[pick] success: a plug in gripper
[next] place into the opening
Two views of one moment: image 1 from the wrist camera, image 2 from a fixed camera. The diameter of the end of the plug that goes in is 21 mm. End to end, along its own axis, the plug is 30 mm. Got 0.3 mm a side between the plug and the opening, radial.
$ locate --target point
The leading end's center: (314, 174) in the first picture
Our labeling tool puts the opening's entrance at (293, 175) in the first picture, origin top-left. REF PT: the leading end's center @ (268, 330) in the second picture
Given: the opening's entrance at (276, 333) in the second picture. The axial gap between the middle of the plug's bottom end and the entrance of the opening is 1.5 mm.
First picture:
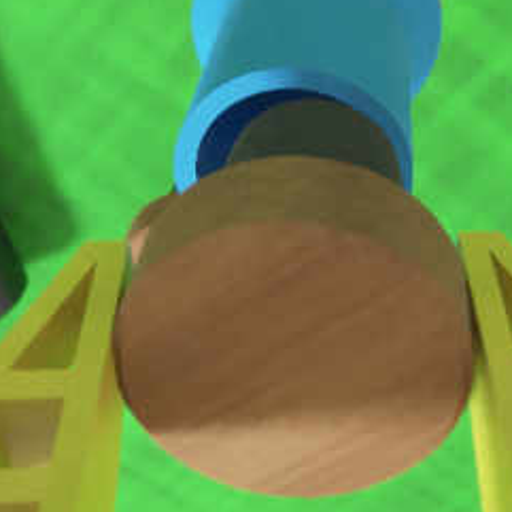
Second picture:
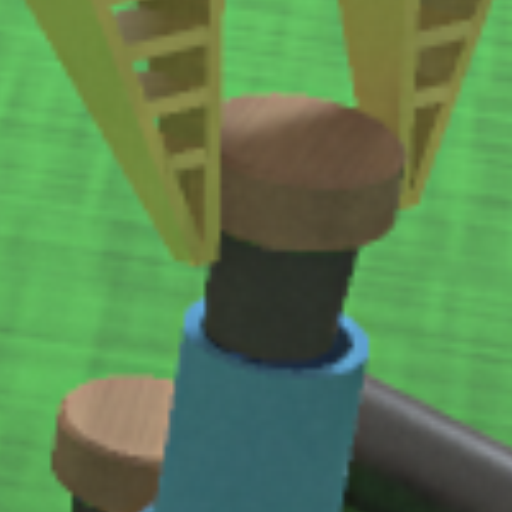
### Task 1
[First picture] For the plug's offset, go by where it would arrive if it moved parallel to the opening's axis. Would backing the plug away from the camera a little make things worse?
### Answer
No
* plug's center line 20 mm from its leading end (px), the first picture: (300, 294)
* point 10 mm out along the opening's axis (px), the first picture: (284, 229)
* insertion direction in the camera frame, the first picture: [0.05, -0.47, 0.88]
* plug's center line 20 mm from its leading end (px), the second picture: (289, 203)
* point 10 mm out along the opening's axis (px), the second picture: (286, 270)
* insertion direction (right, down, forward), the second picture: [-0.08, 0.89, 0.46]
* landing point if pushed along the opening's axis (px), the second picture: (267, 340)
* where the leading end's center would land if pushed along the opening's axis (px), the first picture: (315, 166)
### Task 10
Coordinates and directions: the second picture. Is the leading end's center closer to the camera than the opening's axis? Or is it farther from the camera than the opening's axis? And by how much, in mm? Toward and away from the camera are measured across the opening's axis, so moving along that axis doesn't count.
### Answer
2 mm closer
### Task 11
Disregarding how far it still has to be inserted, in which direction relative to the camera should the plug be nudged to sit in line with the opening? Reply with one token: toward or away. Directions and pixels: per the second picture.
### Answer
away
